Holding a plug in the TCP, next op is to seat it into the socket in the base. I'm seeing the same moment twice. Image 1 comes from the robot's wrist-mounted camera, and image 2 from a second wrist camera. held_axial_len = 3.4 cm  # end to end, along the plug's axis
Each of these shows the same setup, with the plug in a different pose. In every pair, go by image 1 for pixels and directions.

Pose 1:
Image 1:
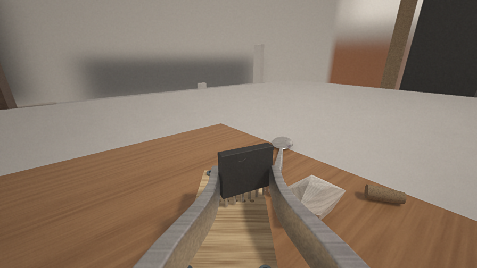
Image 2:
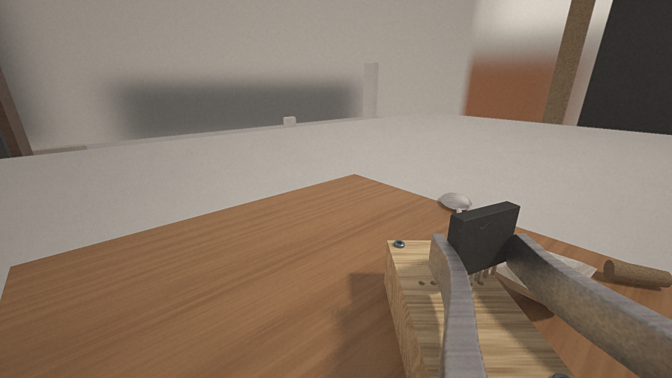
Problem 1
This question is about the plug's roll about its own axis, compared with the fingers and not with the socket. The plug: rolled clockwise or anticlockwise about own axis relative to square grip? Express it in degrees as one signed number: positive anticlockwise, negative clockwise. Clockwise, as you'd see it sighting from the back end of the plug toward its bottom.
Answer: 26

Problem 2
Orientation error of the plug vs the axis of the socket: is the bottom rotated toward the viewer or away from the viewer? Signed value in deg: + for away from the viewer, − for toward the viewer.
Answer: 0

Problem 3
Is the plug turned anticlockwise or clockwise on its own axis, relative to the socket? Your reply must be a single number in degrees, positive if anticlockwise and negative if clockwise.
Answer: 26
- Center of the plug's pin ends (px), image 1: [245, 199]
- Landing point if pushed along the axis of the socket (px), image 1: [245, 200]
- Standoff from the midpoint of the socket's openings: 0.7 mm

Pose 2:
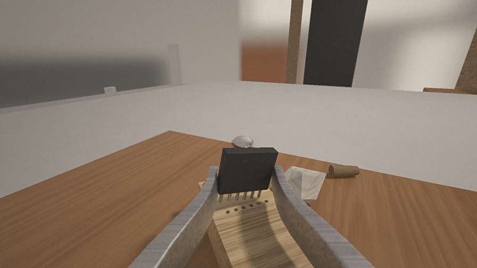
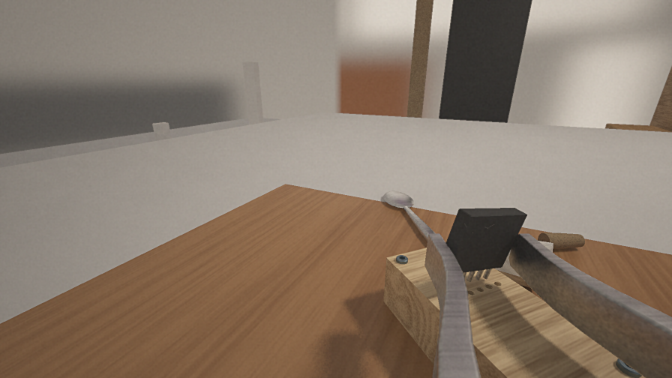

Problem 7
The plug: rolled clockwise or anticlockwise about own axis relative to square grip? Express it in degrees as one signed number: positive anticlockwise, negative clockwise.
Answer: 22

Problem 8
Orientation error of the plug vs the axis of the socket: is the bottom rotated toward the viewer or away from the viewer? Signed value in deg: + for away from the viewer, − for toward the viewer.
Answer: 1

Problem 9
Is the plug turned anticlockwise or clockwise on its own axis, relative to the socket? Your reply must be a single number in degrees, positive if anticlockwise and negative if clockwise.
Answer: 0
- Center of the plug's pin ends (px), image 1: [240, 199]
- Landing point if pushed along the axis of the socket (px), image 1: [240, 203]
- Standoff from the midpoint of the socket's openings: 3.3 mm

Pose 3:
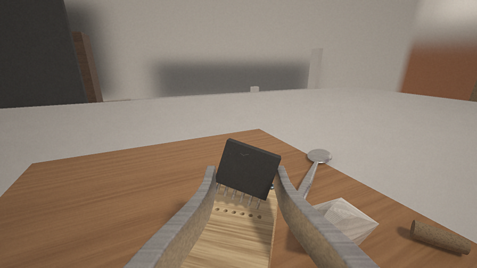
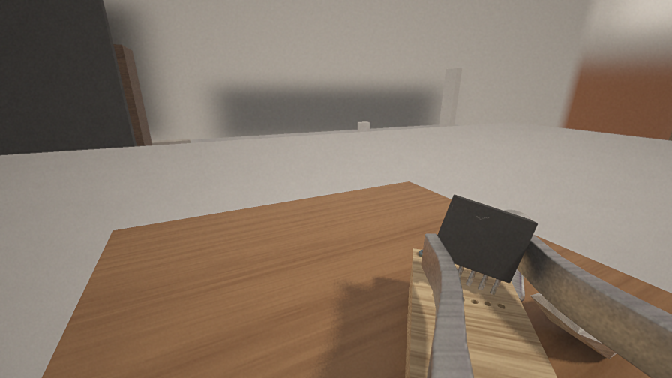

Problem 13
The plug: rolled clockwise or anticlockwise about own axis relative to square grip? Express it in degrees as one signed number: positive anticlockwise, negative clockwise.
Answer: -10

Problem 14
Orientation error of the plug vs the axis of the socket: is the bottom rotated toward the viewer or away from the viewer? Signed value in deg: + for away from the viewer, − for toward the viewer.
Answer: -8

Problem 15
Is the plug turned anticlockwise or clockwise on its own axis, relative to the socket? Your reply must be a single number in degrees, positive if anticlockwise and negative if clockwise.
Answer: 3
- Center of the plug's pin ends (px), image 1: [236, 200]
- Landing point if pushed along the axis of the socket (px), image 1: [236, 206]
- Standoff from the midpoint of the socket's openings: 4.6 mm

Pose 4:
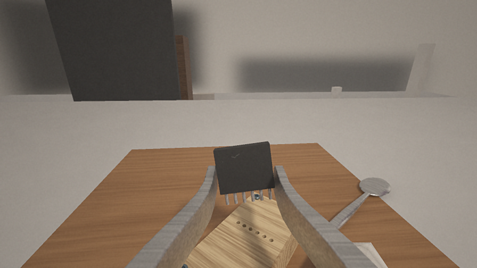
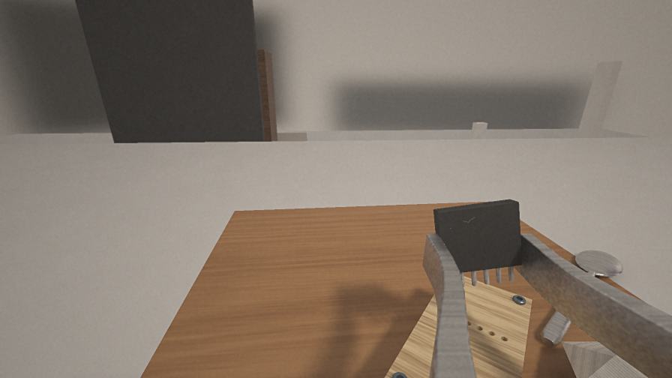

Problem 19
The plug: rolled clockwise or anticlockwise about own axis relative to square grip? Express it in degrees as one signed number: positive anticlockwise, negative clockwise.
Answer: -1

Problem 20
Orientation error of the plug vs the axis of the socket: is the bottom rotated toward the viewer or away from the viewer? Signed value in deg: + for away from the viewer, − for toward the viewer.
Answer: -12

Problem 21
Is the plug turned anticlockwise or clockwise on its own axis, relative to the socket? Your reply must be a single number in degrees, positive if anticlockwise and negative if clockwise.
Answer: 36
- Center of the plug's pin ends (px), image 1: [249, 201]
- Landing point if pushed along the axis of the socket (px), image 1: [248, 236]
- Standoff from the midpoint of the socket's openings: 27.4 mm
